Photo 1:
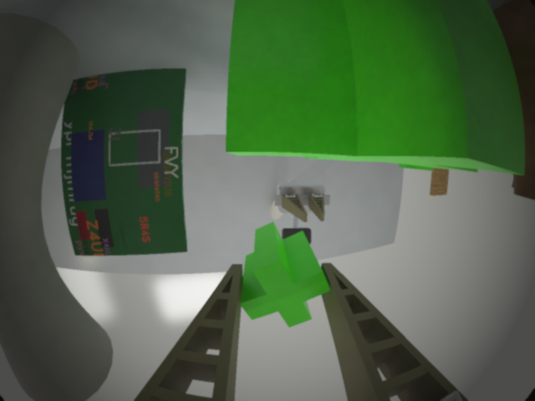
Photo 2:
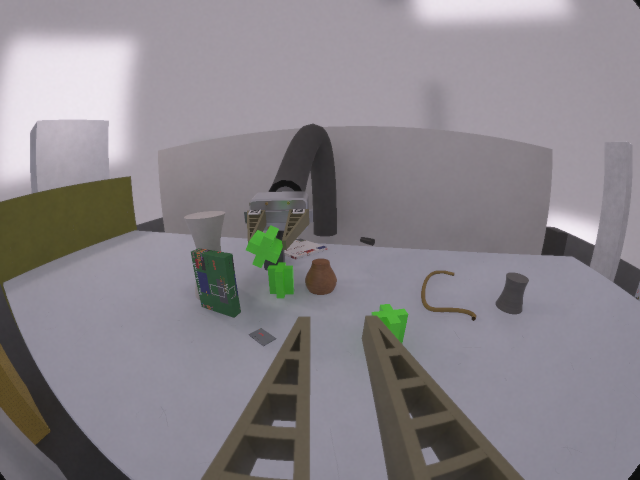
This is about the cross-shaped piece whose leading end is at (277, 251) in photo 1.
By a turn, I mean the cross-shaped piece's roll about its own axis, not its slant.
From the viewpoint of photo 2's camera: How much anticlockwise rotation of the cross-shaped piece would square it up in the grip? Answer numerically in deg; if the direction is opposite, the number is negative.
+26
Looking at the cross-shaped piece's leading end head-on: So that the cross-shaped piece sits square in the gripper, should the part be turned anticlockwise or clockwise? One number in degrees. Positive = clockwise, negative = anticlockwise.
-26
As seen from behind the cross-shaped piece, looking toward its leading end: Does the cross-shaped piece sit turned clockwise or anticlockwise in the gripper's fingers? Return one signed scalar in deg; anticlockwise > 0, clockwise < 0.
+26
